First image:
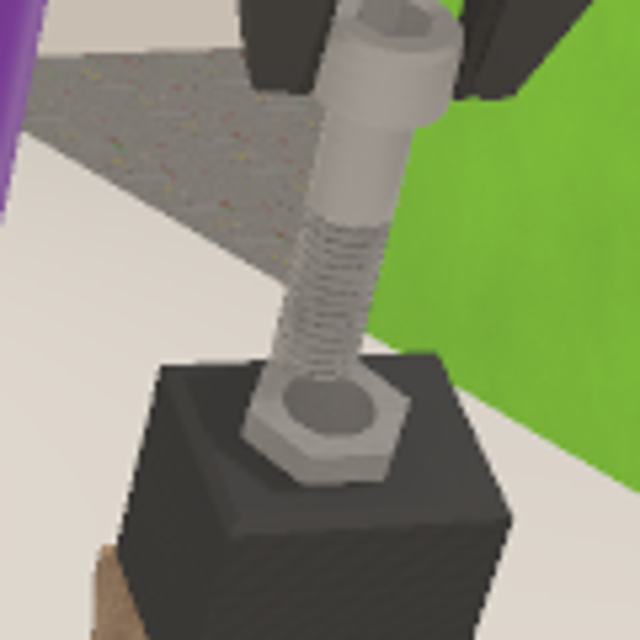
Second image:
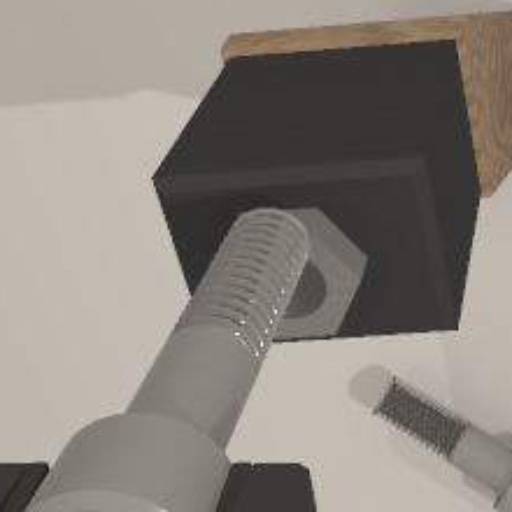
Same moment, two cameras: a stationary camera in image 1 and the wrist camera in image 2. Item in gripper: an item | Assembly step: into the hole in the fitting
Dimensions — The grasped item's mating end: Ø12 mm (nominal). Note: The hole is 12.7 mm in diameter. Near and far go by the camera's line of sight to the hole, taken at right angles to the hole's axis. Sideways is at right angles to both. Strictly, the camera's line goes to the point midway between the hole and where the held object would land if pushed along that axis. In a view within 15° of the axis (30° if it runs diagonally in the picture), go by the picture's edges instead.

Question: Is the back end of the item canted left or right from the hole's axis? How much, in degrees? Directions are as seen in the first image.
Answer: 2° left
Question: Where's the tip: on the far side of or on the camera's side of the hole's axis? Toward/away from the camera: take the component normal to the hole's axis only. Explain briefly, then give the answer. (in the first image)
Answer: The first image: tip at (314, 356), hole at (329, 404)
The second image: tip at (271, 241), hole at (283, 286)
Let g be the gap along the axis, d the offset away from the first image's camera, and s the offset to the right in the first image
s ≈ -3.7 mm
In the first image it looks 5.7 mm out along the axis: 0.76 g + 0.65 d = 5.7
In the second image it looks -5.2 mm out along the axis: 0.7 g - 0.71 d - 0.02 s = -5.2
Solving: g = 0.6 mm, d = 8.0 mm
Answer: far side
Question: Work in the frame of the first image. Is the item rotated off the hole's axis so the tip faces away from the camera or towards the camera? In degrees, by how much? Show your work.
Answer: If it were straight, the item would be seen about 50° from end-on
It's seen about 55° from end-on
Its back end leans 55 - 50 = 5° away from the camera, so its tip points towards the camera
Answer: 5° towards
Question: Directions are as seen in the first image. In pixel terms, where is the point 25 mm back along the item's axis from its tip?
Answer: (350, 203)
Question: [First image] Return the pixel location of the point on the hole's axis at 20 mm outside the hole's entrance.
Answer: (361, 291)
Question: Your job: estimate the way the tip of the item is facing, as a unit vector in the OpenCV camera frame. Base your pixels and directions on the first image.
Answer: [-0.17, 0.73, 0.66]
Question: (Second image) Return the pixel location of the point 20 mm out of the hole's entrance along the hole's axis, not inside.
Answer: (240, 395)
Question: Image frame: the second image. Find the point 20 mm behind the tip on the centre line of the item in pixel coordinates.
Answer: (223, 335)
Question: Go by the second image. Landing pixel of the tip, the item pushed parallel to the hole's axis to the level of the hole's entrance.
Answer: (272, 238)
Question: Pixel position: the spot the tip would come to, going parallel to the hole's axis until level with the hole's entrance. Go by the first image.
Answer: (313, 360)
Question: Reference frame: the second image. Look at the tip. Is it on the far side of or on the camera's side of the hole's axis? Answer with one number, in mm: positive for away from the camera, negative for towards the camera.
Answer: -7.9
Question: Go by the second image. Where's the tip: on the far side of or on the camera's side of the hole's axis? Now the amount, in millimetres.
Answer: 7.9 mm to the camera's side
